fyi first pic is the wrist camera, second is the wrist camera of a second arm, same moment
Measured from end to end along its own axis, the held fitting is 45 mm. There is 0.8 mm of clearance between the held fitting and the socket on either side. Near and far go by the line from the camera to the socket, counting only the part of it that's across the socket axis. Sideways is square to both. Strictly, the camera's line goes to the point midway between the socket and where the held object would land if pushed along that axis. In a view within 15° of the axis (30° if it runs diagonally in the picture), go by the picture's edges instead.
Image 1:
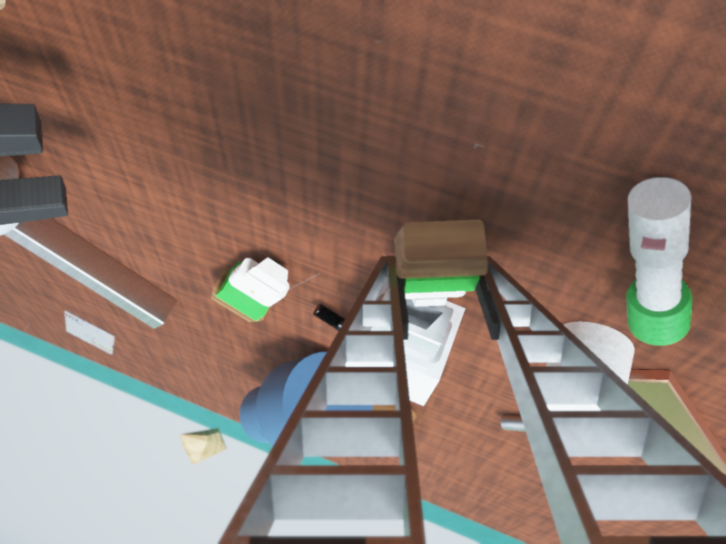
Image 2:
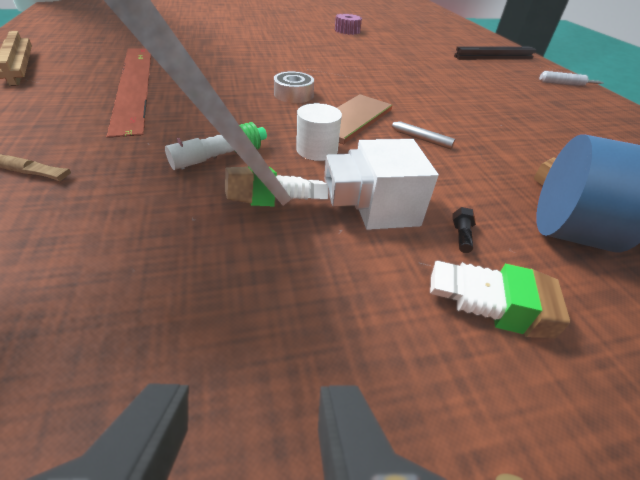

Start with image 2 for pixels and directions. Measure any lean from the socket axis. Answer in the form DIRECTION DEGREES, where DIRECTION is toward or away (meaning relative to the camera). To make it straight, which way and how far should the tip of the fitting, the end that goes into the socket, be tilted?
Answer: toward 7.8
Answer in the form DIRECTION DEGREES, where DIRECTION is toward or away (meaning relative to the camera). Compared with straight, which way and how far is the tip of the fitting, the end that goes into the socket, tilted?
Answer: away 7.8
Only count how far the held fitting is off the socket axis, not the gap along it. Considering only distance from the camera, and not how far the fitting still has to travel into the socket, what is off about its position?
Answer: It is too far from the camera
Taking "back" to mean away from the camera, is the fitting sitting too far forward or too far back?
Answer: too far back
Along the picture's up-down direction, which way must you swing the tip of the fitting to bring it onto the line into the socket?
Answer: Upward
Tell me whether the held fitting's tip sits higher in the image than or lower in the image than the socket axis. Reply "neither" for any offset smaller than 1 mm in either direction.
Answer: Lower
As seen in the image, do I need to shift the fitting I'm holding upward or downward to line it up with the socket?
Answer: upward
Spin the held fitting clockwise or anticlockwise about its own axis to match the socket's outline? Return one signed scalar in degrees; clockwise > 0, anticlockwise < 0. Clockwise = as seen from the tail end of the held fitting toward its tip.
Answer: 24.8
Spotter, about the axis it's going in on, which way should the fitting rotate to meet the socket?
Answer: Clockwise
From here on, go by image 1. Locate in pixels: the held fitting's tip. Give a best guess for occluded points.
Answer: (428, 296)
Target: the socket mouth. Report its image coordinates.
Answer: (414, 313)
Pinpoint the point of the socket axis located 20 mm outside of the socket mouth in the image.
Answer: (426, 284)
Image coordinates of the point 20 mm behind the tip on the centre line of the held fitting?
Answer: (435, 274)
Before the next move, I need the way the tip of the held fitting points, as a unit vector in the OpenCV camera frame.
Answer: [0.00, 0.36, 0.93]
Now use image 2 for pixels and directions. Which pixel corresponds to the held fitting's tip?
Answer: (324, 189)
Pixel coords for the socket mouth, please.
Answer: (329, 180)
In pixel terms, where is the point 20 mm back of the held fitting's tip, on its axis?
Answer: (283, 186)
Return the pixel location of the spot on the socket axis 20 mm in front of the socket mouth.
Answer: (285, 181)
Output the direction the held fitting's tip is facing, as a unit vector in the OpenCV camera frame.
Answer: [0.95, 0.02, 0.31]
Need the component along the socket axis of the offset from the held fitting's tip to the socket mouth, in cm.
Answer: 0.15
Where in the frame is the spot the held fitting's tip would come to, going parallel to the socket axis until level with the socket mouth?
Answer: (327, 189)
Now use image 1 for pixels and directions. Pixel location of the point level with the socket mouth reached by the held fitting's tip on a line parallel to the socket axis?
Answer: (427, 298)
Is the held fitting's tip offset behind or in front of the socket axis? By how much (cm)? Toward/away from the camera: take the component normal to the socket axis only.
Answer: 0.67 cm behind
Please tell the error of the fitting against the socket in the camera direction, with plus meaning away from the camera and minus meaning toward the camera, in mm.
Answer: +6.7 mm
